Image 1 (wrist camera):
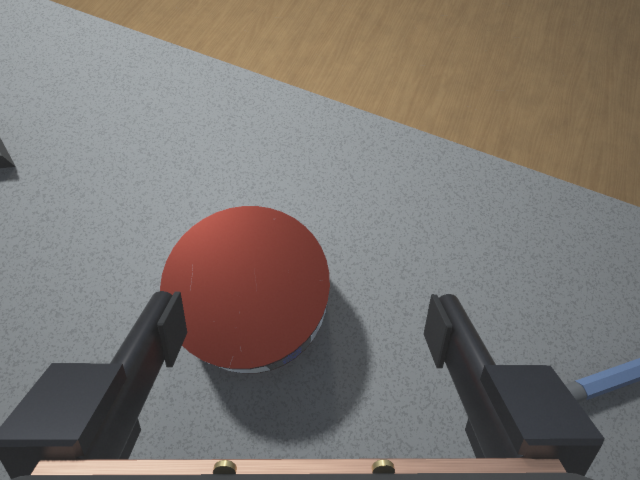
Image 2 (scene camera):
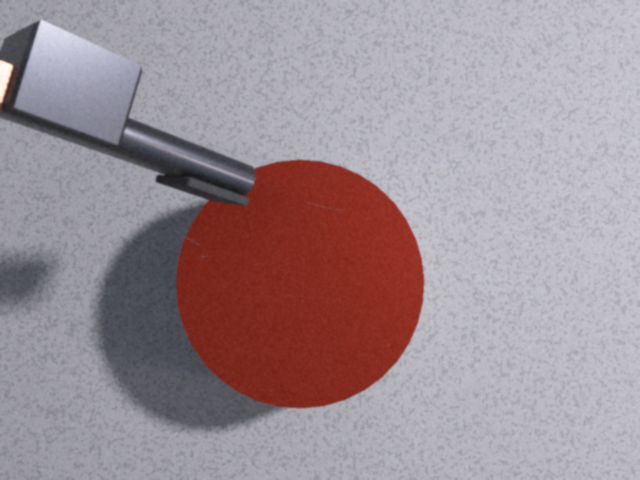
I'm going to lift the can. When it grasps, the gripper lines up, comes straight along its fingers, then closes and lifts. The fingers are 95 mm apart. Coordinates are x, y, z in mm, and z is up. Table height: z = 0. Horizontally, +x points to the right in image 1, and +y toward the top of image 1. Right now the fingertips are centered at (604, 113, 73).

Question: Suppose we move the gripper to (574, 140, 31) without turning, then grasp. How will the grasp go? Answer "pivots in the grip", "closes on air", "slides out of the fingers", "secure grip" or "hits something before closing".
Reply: secure grip

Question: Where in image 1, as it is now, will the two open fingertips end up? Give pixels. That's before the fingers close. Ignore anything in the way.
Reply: (154, 276) and (339, 278)

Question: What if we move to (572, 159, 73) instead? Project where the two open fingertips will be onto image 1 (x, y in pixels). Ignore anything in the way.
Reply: (124, 204) and (343, 208)

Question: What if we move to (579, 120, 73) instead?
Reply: (121, 292) and (361, 295)

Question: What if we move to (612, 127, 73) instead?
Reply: (207, 278) and (440, 280)

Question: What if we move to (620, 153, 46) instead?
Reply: (243, 242) and (433, 245)

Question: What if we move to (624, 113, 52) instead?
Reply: (242, 322) and (456, 324)

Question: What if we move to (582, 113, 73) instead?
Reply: (126, 311) and (371, 313)

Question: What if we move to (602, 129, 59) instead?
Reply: (193, 282) and (409, 284)

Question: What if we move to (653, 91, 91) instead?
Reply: (310, 368) and (596, 370)
